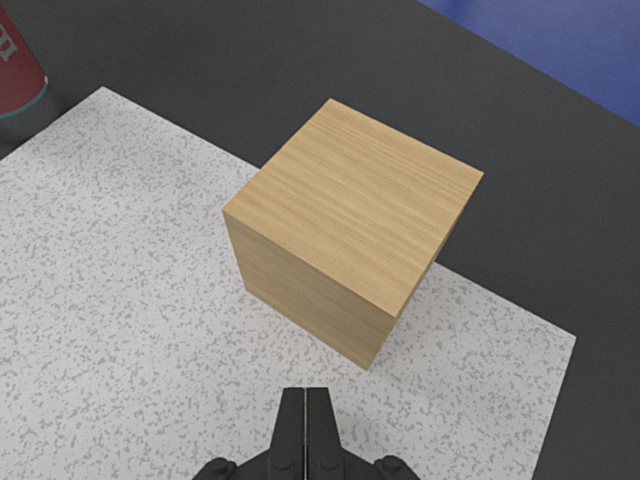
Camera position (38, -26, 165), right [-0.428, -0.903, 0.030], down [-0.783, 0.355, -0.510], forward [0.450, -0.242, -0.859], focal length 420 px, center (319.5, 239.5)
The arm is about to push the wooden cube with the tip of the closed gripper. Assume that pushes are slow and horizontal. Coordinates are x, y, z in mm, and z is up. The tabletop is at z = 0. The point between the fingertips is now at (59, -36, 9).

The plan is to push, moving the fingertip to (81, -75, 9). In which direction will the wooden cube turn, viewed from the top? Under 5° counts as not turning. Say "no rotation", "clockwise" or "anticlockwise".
anticlockwise

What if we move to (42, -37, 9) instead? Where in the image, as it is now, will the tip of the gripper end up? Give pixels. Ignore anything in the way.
(330, 459)

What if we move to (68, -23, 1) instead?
(264, 407)
